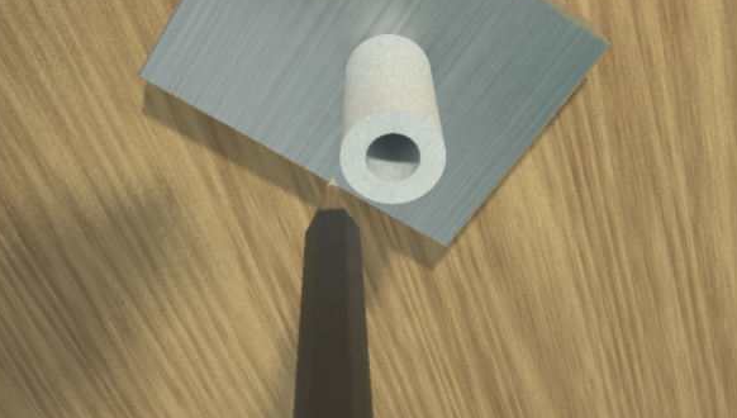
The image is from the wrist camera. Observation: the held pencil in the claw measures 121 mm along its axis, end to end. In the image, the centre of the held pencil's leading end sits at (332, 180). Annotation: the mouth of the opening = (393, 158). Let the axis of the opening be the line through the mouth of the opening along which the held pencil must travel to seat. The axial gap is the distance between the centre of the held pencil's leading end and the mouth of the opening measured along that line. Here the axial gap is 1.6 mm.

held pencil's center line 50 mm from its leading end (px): (332, 306)
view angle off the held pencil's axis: 22.7°
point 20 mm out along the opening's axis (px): (396, 207)
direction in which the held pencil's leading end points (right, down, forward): [-0.08, -0.35, 0.93]
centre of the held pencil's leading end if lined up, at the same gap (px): (393, 161)
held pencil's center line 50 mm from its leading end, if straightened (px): (320, 336)
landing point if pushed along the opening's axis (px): (332, 176)
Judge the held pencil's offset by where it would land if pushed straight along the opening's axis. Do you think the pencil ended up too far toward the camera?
No
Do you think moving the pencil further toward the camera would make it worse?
No
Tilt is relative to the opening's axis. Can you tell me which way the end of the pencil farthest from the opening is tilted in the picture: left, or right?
Right
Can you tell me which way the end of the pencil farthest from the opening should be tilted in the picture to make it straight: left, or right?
Left
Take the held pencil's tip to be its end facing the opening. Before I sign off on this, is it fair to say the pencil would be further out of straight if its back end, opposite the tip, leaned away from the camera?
No
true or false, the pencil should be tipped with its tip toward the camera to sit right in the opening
true
